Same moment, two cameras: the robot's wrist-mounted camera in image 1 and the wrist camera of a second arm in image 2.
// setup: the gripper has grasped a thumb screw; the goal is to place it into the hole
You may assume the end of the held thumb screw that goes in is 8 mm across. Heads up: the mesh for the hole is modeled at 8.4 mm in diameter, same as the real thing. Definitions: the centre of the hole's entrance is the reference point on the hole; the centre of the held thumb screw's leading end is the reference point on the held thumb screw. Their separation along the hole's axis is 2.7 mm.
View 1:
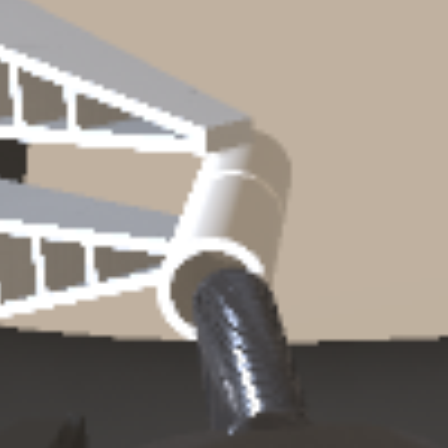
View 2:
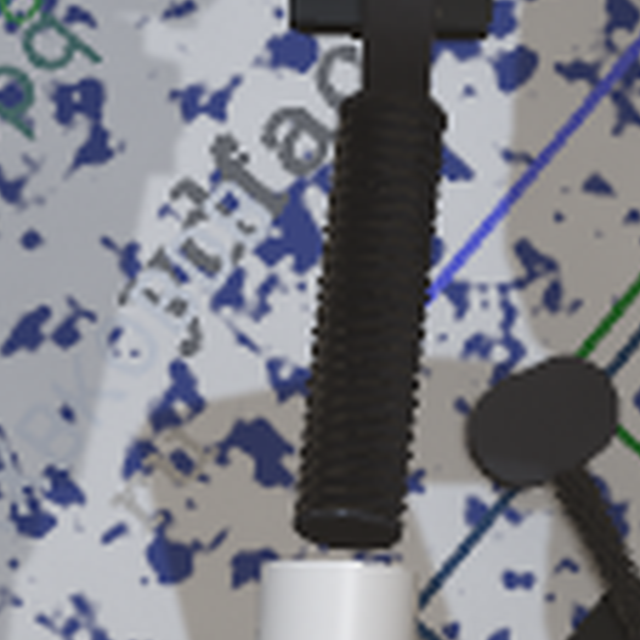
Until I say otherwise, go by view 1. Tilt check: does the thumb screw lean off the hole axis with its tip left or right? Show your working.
Tip at (232, 304)
20 mm back along its center line: (253, 394)
If it were straight, that would be at (212, 386)
The difference has a component of 41.8 px right
At about 12.07 px/mm, that's 41.8 / 12.07 = 3.5 mm
Its tail end leans asin(3.5 / 20) = 10° that way, so its tip points left
Final answer: left
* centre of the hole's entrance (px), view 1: (213, 292)
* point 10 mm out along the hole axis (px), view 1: (203, 328)
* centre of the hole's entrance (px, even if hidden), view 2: (340, 570)
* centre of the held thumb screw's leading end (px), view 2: (347, 535)
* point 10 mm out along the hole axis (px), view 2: (349, 423)
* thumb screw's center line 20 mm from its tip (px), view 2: (376, 261)
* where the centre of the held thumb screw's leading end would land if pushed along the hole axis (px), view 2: (344, 574)
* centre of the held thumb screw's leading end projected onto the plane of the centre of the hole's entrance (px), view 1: (235, 295)
